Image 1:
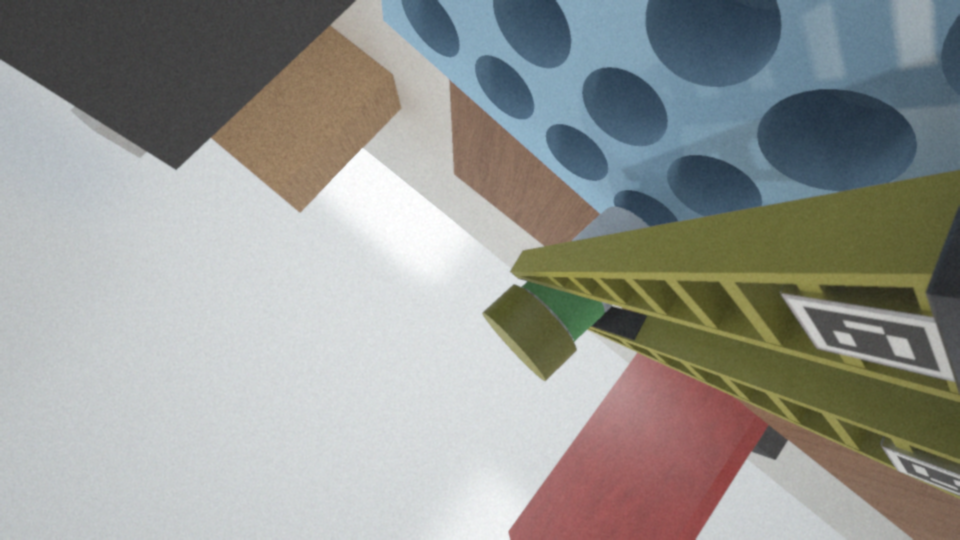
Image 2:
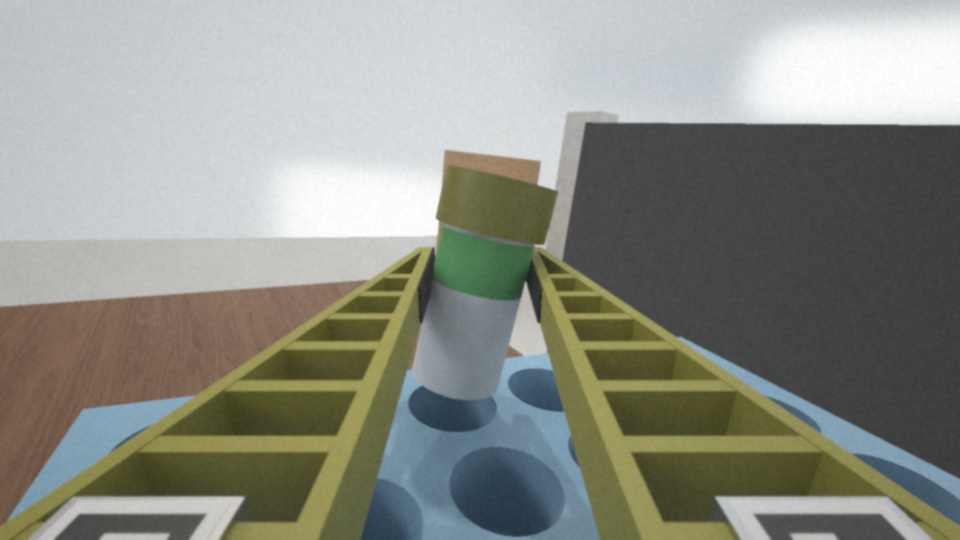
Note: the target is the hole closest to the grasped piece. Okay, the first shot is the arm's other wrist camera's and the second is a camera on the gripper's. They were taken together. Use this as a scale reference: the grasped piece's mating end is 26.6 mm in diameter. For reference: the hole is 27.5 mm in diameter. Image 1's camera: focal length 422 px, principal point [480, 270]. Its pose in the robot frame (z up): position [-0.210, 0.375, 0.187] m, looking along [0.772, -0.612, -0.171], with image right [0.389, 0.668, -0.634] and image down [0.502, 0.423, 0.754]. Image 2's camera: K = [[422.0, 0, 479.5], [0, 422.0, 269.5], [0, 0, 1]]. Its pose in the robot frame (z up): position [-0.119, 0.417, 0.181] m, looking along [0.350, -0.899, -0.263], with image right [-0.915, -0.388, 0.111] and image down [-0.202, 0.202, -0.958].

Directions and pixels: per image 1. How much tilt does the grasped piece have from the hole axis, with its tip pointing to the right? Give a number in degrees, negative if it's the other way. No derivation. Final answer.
8

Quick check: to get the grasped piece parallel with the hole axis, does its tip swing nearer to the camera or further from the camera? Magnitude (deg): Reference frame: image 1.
1° nearer
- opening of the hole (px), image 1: [645, 216]
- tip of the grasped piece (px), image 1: [633, 233]
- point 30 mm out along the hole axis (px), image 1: [598, 277]
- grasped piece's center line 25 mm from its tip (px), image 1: [585, 277]
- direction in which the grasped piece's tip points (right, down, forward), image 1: [0.74, -0.66, 0.15]
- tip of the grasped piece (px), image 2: [454, 379]
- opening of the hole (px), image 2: [452, 403]
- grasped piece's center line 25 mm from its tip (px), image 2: [473, 301]
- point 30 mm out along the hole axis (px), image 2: [462, 313]
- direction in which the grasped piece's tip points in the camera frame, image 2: [-0.23, 0.96, 0.18]
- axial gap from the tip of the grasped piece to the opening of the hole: 8.3 mm
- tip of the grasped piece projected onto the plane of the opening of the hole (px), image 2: [452, 403]
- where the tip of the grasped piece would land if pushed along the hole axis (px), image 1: [645, 216]

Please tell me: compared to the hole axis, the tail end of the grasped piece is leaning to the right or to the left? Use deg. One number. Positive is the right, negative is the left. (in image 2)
7

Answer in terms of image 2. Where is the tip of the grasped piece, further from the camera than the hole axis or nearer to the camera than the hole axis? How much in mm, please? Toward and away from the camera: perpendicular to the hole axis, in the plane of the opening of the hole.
0.1 mm further

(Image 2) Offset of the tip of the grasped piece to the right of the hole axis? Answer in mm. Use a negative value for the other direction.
-0.2
